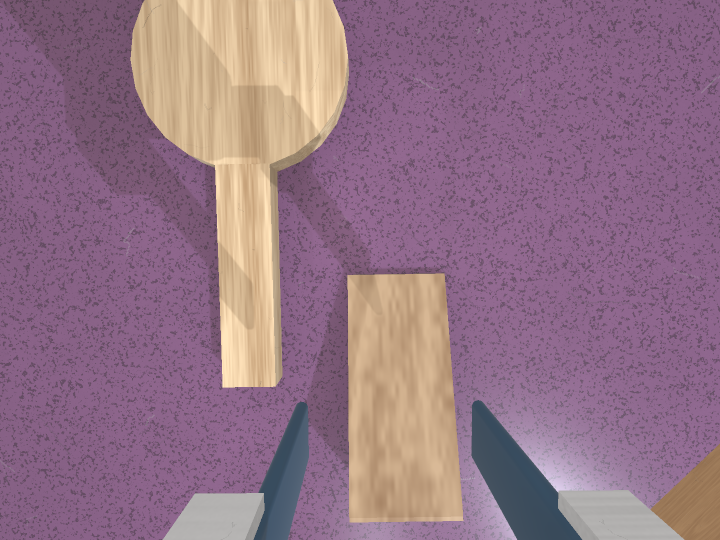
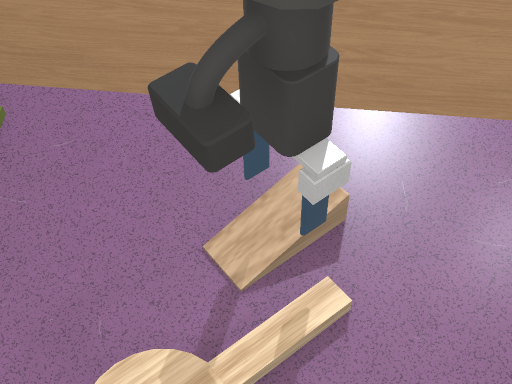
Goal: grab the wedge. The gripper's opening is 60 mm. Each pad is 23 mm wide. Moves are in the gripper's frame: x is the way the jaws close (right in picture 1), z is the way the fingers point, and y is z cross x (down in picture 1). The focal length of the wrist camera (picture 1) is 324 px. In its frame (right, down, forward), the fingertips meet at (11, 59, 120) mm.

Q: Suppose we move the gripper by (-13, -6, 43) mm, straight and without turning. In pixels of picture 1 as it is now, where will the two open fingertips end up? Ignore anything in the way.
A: (296, 372) and (415, 371)

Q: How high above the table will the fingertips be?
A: 10 mm

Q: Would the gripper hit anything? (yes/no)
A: yes
